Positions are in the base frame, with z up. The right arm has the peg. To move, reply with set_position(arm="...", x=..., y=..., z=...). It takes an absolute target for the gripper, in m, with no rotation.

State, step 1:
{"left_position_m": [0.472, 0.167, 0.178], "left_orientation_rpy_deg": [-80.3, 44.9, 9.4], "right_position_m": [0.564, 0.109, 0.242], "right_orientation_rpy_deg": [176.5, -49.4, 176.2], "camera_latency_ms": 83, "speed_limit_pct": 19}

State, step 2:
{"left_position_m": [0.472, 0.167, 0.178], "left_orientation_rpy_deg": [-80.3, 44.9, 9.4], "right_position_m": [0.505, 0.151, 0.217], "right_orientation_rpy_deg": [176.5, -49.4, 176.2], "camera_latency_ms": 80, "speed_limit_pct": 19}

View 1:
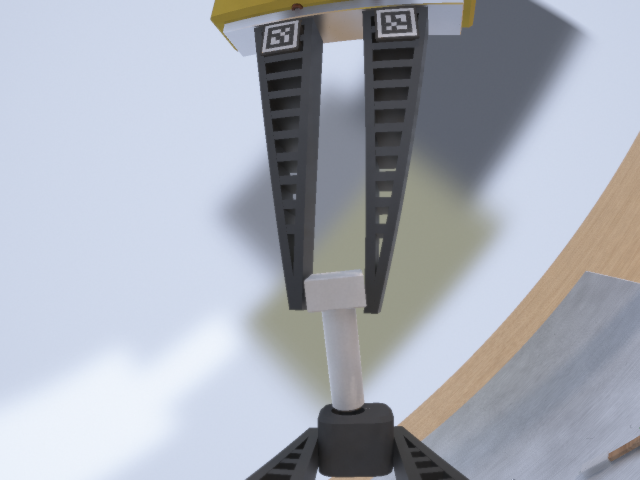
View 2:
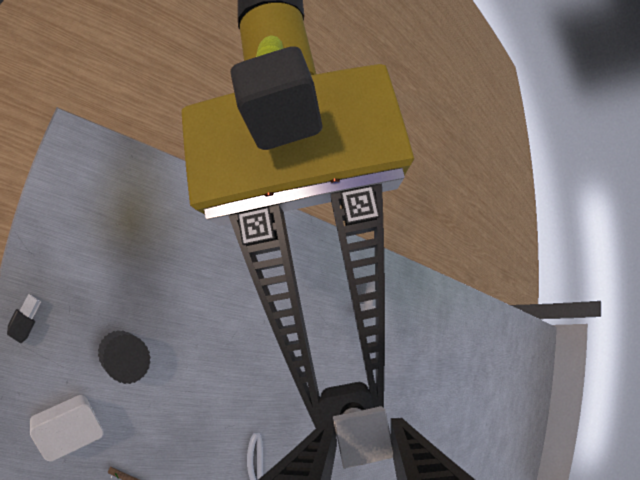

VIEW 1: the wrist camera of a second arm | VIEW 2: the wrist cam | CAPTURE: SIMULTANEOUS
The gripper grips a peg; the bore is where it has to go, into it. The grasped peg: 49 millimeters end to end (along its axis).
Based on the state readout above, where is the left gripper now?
[0.472, 0.167, 0.178]

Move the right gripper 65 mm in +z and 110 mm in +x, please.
set_position(arm="right", x=0.615, y=0.151, z=0.282)
